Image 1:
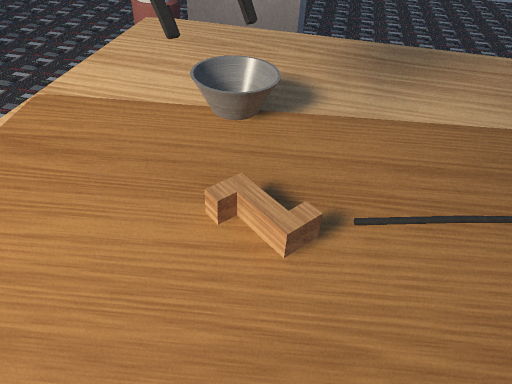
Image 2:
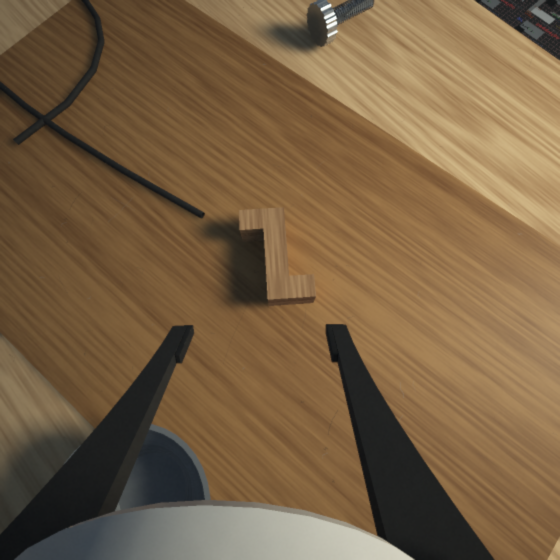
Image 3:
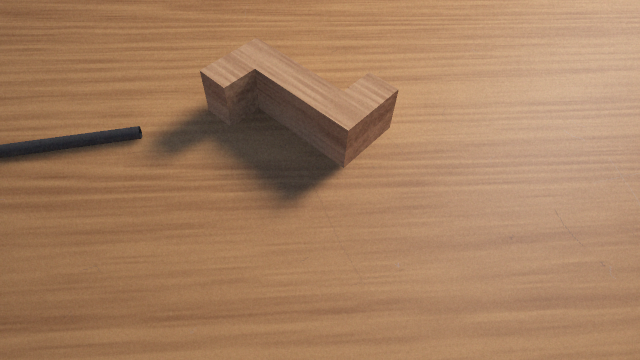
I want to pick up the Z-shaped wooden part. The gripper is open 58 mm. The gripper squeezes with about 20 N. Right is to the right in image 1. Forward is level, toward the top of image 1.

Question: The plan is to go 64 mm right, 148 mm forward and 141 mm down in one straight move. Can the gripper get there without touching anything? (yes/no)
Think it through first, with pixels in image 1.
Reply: Path of the gripper's tip: (215, 29) to (277, 107)
Height above the table: 136 mm to -5 mm
After 141 mm, a finger hits the bowl at (238, 93).
Answer: no
